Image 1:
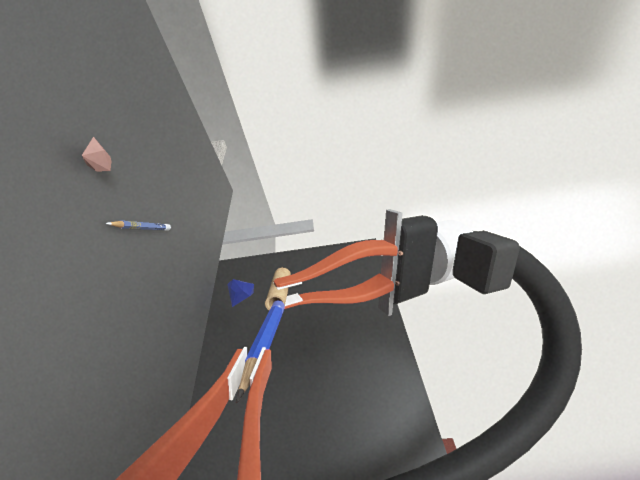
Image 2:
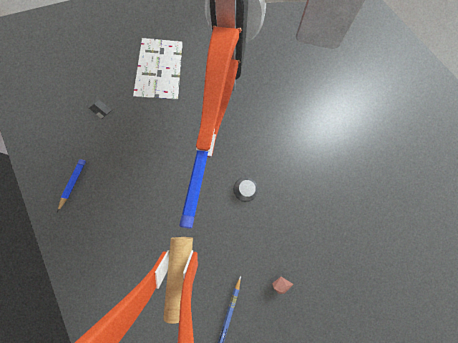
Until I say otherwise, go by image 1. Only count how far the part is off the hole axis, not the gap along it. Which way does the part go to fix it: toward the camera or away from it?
Away from the camera, 4.0 mm.

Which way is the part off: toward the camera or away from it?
Toward the camera, 4.0 mm.

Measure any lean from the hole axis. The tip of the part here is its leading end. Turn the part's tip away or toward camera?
toward

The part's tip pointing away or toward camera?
away

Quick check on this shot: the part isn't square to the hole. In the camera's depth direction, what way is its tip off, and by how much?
Away from the camera, 7°

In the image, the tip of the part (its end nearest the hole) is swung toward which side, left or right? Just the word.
right

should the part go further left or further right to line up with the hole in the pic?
further left

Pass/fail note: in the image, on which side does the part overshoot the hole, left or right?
Right
